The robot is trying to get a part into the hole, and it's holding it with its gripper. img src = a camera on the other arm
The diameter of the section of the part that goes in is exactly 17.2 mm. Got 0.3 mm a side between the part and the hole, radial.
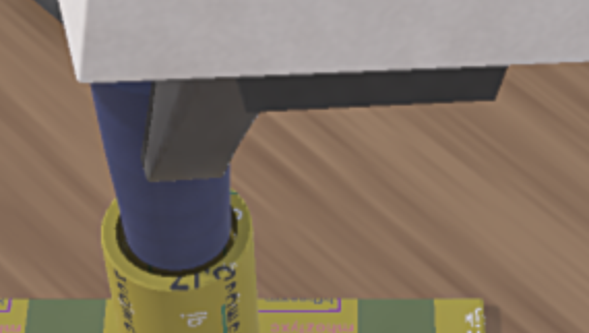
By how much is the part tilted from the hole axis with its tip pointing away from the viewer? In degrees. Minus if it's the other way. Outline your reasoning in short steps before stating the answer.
Tip at (178, 227)
10 mm back along its center line: (172, 183)
If it were straight, that would be at (172, 183)
The difference has a component of 0.0 px away from the viewer
At about 5.51 px/mm, that's 0.0 / 5.51 = 0.0 mm
Its rear end leans asin(0.0 / 10) = 0° that way
Final answer: 0

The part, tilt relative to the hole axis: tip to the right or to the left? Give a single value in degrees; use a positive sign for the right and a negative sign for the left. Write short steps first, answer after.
Tip at (178, 227)
10 mm back along its center line: (172, 183)
If it were straight, that would be at (172, 183)
The difference has a component of 0.1 px to the right
At about 7.16 px/mm, that's 0.1 / 7.16 = 0.0 mm
Its rear end leans asin(0.0 / 10) = 0° that way
Final answer: 0

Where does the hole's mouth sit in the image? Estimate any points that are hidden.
(176, 228)

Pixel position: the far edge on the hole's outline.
(170, 181)

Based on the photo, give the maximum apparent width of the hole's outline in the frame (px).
123

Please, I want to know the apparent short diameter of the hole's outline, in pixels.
96

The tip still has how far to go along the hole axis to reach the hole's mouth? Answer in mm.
0.2 mm

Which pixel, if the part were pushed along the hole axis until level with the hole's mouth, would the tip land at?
(178, 228)
